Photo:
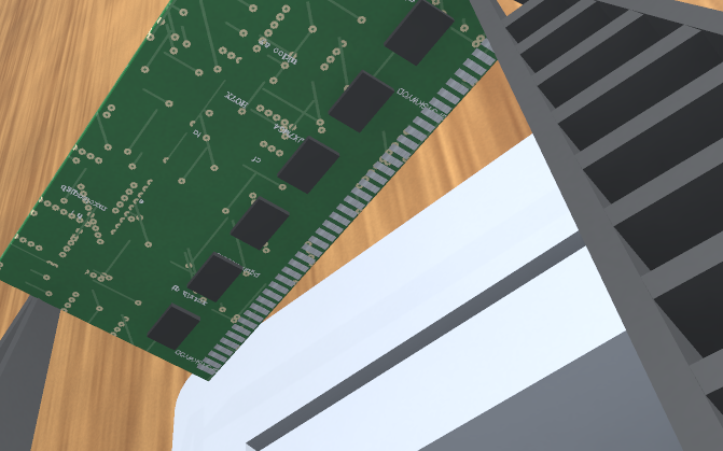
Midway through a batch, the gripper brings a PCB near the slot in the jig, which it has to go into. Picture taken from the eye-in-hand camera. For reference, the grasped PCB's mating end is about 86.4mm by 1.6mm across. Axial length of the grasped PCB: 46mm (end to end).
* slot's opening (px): (447, 323)
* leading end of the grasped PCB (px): (345, 226)
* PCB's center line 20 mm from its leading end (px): (247, 171)
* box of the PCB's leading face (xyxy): [215, 39, 512, 375]
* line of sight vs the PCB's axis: 66 degrees
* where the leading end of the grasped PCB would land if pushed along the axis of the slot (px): (404, 279)

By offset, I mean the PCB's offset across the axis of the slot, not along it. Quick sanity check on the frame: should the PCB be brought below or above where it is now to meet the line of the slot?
Below

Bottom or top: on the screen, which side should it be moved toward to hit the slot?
bottom

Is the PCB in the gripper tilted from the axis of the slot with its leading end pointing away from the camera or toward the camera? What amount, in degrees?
6 degrees toward

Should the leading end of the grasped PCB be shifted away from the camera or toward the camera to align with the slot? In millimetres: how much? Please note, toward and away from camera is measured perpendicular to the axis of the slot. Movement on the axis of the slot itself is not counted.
16 mm toward
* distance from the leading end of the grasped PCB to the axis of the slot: 16 mm
